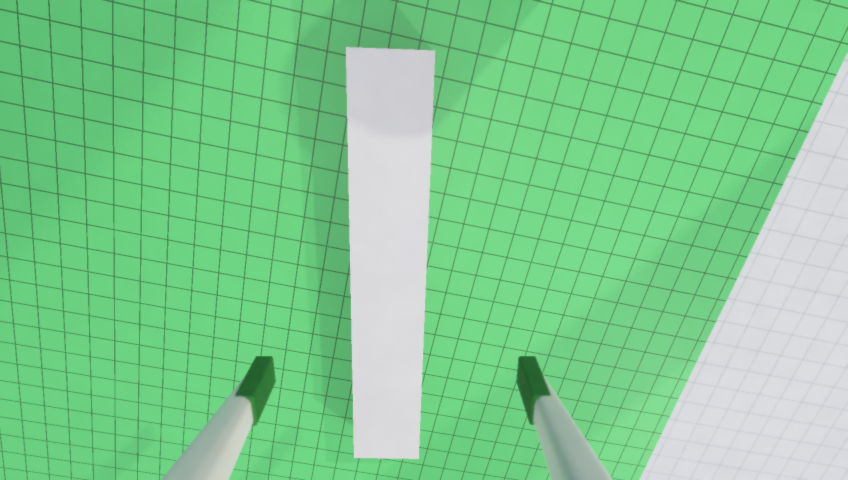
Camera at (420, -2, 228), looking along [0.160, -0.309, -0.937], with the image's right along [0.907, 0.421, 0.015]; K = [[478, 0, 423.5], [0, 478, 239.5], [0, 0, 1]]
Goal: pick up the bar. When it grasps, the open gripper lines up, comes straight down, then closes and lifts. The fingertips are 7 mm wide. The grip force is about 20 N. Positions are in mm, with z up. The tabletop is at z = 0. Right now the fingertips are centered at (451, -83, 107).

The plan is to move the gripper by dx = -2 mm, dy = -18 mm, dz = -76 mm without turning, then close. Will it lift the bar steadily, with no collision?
No

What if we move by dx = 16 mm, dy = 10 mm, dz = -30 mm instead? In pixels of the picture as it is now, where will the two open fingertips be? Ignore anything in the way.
(351, 312) and (553, 312)

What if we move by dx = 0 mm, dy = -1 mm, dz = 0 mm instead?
(273, 372) and (515, 371)

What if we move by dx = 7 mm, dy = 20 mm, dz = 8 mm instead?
(316, 337) and (580, 337)

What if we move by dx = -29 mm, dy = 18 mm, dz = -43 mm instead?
(246, 232) and (447, 233)

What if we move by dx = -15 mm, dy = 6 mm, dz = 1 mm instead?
(229, 336) and (480, 336)

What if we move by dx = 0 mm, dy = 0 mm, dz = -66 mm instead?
(317, 276) and (486, 277)

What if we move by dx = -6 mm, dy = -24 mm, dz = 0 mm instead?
(231, 420) and (463, 419)
